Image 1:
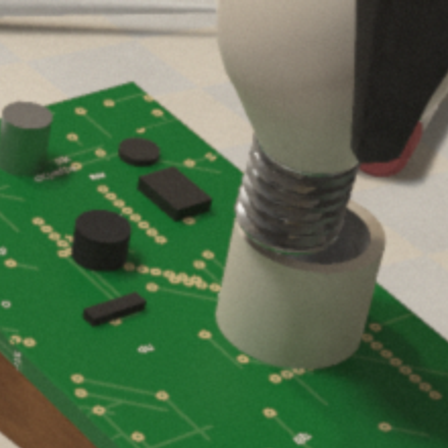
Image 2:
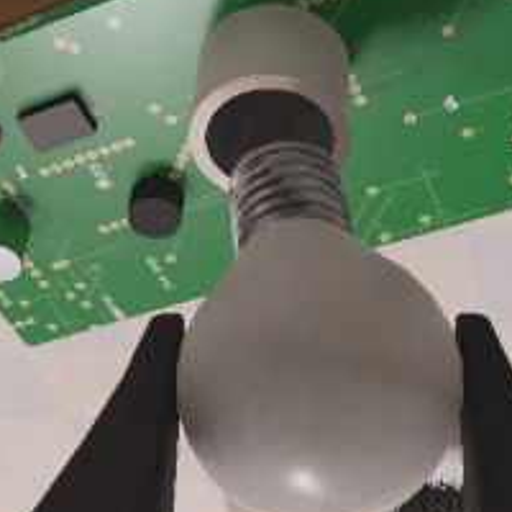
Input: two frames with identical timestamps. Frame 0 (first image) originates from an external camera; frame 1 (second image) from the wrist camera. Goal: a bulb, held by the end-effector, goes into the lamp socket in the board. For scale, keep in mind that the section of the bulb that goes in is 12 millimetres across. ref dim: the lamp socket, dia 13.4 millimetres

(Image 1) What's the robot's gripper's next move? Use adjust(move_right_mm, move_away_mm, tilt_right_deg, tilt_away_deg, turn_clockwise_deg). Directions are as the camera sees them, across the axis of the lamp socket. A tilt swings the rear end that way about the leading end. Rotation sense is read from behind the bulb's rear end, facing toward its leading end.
adjust(2.7, 2.8, -2, 8, 0)
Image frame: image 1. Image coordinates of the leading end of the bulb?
(287, 220)
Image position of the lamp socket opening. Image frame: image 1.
(310, 228)
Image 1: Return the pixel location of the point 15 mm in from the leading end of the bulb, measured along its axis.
(317, 112)
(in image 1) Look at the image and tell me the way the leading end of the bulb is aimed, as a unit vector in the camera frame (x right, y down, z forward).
[-0.11, 0.62, 0.78]
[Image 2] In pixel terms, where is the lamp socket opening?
(269, 140)
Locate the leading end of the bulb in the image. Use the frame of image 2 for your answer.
(283, 181)
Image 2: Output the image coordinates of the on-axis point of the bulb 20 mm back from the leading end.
(309, 326)
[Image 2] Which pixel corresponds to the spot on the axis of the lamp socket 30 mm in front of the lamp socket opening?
(259, 363)
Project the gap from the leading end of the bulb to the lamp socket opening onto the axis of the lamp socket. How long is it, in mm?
2 mm
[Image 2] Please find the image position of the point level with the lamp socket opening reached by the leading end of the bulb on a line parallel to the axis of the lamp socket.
(284, 167)
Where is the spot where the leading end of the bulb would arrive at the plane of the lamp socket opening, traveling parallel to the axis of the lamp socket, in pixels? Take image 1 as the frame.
(283, 237)
